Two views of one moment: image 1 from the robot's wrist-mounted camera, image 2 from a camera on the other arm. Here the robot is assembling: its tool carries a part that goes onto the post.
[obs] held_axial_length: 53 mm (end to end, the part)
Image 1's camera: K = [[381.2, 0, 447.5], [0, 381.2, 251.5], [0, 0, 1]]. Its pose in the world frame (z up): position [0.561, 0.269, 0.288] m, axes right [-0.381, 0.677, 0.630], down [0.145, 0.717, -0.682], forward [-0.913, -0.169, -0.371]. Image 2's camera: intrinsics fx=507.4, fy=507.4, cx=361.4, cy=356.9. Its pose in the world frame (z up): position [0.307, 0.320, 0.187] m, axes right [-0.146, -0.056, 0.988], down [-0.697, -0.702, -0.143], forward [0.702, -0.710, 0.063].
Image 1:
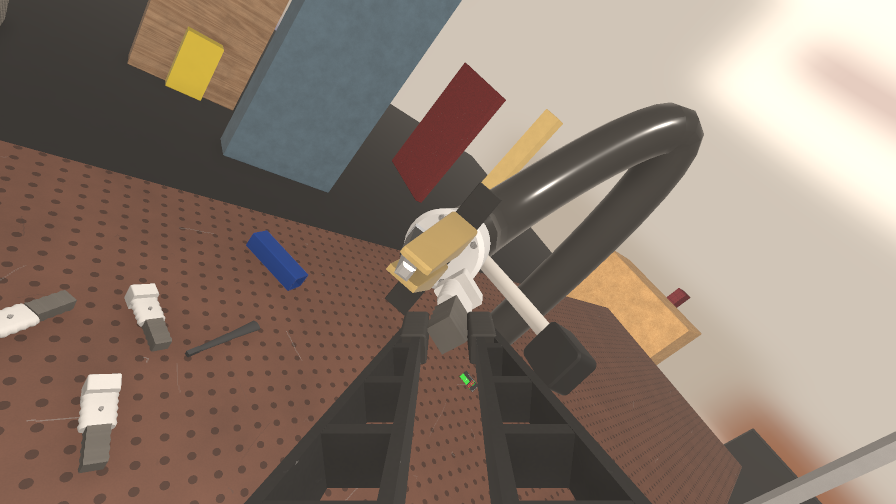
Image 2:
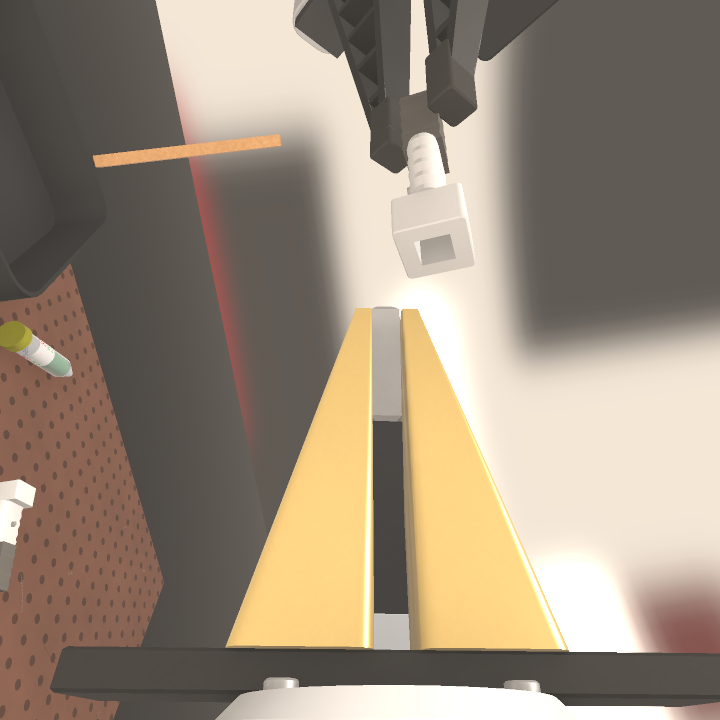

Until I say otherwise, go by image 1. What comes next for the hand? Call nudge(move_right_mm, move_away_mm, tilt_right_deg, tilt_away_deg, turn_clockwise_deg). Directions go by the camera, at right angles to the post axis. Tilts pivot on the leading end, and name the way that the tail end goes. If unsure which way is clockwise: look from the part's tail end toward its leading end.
nudge(-26.4, -5.0, 7, 4, -19)

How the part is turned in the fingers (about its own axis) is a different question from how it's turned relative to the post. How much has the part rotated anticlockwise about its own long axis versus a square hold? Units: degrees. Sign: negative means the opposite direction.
32
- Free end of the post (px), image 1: [404, 272]
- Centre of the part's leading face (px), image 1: [460, 290]
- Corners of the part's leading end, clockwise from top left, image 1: [436, 283], [465, 267], [483, 296], [454, 312]
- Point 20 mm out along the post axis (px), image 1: [399, 288]
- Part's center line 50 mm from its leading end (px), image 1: [446, 332]
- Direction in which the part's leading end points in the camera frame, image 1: [0.12, -0.19, 0.98]
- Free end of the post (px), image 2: [384, 310]
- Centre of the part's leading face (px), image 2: [435, 250]
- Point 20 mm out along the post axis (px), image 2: [384, 247]
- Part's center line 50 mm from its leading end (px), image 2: [421, 116]
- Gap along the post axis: 0.2 cm
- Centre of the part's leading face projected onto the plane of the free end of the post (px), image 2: [435, 256]
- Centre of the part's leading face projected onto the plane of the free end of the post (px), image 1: [459, 288]

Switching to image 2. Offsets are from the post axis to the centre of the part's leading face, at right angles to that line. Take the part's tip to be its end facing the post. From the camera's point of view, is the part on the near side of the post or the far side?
The near side.

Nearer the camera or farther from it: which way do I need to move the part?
Farther from it.
